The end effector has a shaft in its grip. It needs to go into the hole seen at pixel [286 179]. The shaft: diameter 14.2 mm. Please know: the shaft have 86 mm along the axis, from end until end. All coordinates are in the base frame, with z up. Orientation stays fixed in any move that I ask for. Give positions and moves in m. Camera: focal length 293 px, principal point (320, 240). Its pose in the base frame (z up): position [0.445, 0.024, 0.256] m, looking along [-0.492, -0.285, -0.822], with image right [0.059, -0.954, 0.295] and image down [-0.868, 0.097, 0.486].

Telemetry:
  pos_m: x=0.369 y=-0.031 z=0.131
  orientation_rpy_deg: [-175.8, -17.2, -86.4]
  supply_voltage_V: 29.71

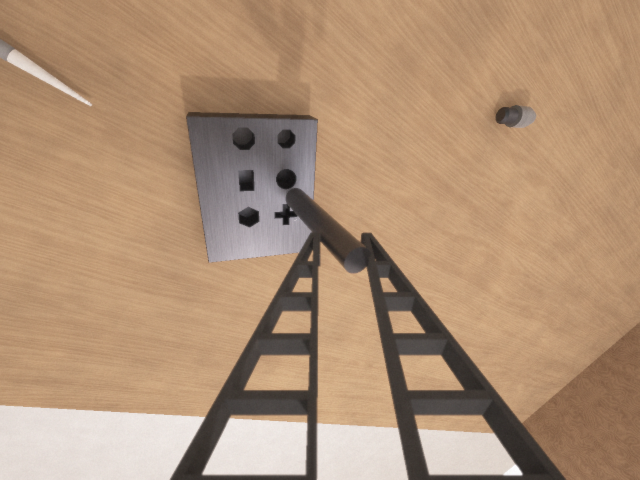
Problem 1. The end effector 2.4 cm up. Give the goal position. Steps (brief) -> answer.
Now at x=0.369 y=-0.031 z=0.131
Move by x=0.000 y=0.000 z=0.024
x: 0.369 + 0.000 = 0.369
y: -0.031 + 0.000 = -0.031
z: 0.131 + 0.024 = 0.155
So: x=0.369 y=-0.031 z=0.155
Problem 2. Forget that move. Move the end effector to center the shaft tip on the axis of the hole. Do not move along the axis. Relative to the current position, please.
x=0.009 y=0.004 z=0.000
